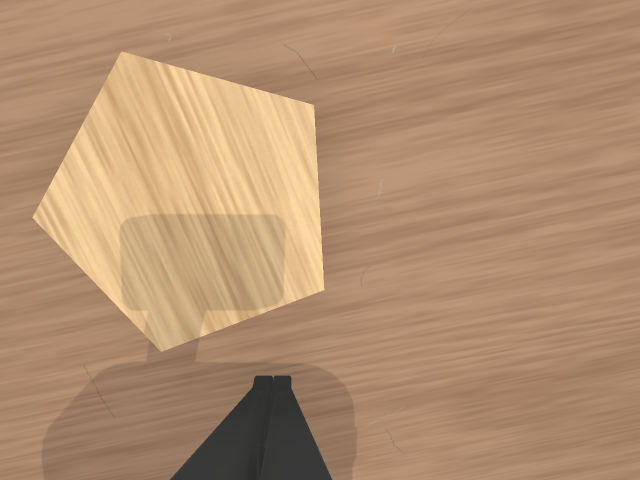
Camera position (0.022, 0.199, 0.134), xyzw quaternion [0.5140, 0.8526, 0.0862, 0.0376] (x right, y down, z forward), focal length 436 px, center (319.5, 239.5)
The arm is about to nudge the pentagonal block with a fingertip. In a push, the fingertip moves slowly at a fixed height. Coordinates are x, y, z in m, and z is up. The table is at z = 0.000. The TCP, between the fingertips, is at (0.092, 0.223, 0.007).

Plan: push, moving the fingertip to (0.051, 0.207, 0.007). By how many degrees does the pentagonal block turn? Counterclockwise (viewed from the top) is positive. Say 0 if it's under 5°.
19
